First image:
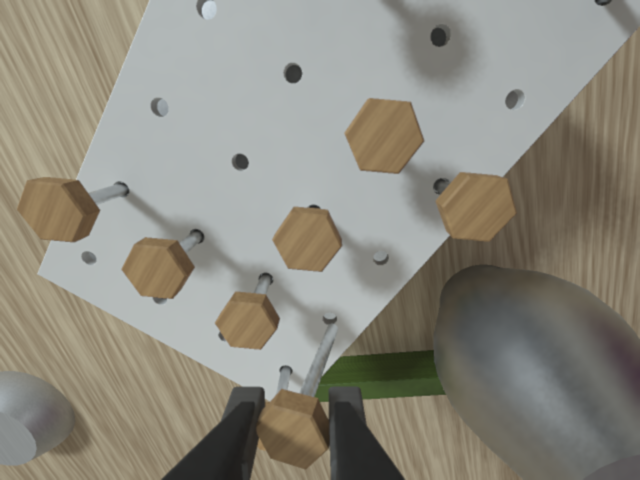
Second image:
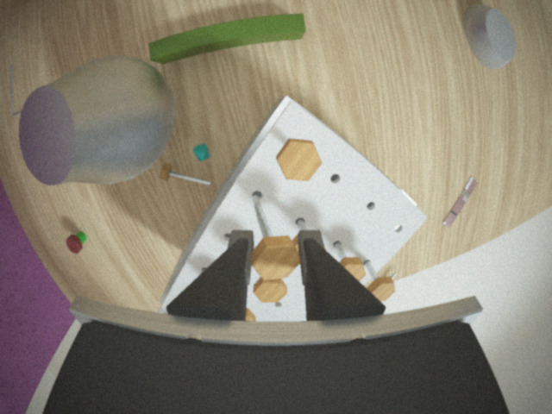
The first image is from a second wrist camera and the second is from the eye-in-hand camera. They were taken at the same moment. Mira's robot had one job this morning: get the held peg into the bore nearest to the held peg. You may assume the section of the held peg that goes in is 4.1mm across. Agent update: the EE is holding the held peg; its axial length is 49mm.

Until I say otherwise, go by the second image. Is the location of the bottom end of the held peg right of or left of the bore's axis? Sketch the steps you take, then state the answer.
Tip at (254, 198), bore at (257, 195)
Gap along the axis ≈ 5.1 mm
Pushed straight in, it lands at (254, 194)
Its miss has a component of 2.4 px left
Scale that way ≈ 1.9 px/mm
Offset = 2.4 / 1.9 = 1.3 mm
Answer: left

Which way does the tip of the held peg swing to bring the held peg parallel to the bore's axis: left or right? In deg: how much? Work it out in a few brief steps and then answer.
Tip at (254, 198)
30 mm back along its center line: (266, 232)
If it were straight, that would be at (251, 228)
The difference has a component of 15.6 px right
At about 2.52 px/mm, that's 15.6 / 2.52 = 6.2 mm
Its tail end leans asin(6.2 / 30) = 12° that way, so its tip points left
Answer: right, 12°

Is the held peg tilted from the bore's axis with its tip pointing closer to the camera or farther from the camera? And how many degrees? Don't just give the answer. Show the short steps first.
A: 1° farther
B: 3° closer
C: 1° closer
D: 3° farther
Tip at (254, 198)
30 mm back along its center line: (266, 232)
If it were straight, that would be at (251, 228)
The difference has a component of 4.0 px farther from the camera
At about 2.17 px/mm, that's 4.0 / 2.17 = 1.8 mm
Its tail end leans asin(1.8 / 30) = 3° that way, so its tip points closer to the camera
Answer: B

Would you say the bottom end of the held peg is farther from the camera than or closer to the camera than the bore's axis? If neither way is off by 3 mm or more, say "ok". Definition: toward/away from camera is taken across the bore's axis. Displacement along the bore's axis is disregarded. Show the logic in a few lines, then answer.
The second image: tip at (254, 198), bore at (257, 195)
The first image: tip at (332, 328), bore at (329, 318)
Let g be the gap along the axis, d the offset away from the second image's camera, and s the offset to the right in the second image
s ≈ -1.2 mm
In the second image it looks 1.6 mm out along the axis: 0.38 g + 0.93 d + 0.01 s = 1.6
In the first image it looks 3.3 mm out along the axis: 0.56 g - 0.82 d - 0.09 s = 3.3
Solving: g = 5.2 mm, d = -0.4 mm
Answer: ok

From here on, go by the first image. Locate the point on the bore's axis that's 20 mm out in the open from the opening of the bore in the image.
(328, 354)

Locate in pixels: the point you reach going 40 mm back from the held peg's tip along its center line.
(300, 410)

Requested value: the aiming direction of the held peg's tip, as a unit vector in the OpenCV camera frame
[0.24, -0.26, 0.94]

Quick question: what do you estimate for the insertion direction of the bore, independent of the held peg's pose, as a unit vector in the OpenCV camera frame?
[0.04, -0.35, 0.94]

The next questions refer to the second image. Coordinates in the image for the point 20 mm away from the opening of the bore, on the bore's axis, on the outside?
(255, 212)

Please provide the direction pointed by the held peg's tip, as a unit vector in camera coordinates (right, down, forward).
[-0.24, -0.49, 0.84]

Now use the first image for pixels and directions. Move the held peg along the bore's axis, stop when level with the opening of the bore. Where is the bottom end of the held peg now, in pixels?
(332, 320)

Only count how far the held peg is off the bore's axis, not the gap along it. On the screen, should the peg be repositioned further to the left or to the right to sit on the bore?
It should be repositioned further to the left.

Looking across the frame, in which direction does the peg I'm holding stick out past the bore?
To the right.
